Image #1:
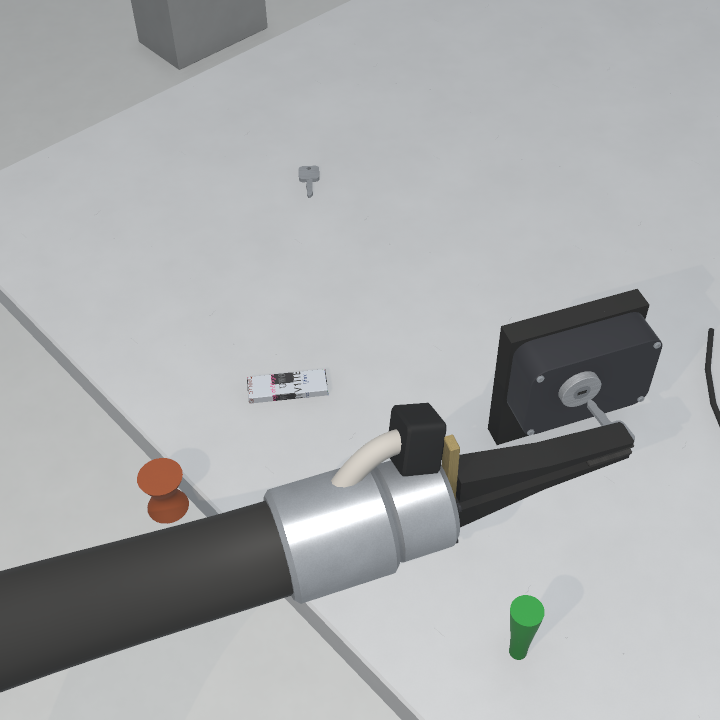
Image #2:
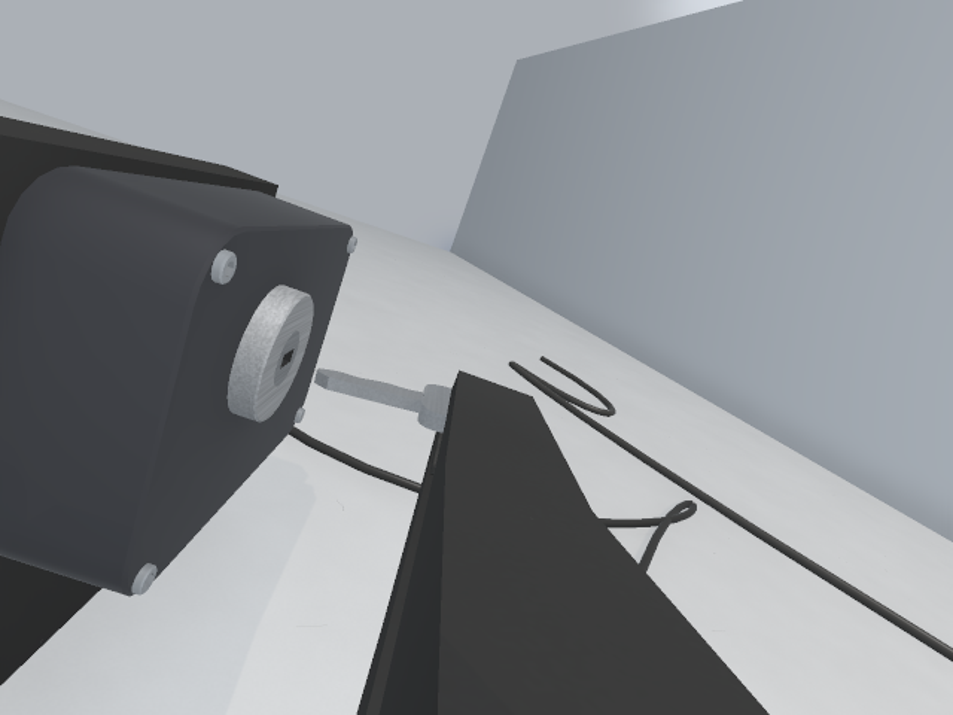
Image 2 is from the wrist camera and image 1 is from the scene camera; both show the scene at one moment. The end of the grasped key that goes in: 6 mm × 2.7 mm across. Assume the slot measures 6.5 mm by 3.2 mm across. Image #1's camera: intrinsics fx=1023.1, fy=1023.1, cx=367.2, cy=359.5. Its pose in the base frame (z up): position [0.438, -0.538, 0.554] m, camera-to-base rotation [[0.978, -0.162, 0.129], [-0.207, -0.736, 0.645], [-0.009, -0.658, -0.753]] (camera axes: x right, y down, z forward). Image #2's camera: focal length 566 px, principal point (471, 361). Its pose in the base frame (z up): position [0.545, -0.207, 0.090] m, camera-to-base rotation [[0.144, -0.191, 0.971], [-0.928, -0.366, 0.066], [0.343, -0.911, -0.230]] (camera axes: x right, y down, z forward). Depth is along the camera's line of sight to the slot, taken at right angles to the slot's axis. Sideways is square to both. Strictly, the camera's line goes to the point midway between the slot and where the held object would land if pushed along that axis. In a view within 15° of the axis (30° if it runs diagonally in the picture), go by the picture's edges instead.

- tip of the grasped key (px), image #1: (588, 401)
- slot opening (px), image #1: (582, 392)
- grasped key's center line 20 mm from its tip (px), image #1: (605, 422)
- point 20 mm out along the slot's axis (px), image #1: (597, 416)
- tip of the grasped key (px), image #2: (316, 375)
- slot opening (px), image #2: (287, 358)
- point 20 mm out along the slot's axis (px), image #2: (381, 391)
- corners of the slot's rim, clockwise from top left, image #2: (283, 354), (294, 347), (290, 361), (279, 369)
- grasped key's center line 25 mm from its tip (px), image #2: (433, 405)
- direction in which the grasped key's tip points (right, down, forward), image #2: [-0.96, -0.26, -0.09]
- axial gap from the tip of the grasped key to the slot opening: 6.2 mm
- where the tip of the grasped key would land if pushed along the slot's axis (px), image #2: (287, 365)
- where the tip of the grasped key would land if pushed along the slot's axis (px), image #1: (584, 393)
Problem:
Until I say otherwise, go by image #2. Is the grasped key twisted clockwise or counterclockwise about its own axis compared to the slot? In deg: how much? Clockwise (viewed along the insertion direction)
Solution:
0°
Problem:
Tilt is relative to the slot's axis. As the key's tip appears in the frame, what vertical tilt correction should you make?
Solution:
Tip tilted up
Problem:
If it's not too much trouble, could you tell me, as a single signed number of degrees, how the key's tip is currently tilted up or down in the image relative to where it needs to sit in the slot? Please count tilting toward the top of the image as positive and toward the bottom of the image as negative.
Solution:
-5°
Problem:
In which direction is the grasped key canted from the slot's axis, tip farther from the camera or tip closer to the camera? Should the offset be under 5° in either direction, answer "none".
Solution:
none
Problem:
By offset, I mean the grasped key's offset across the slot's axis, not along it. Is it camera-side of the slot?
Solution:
No.
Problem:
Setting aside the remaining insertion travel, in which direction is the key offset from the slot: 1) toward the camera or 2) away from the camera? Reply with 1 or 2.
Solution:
2
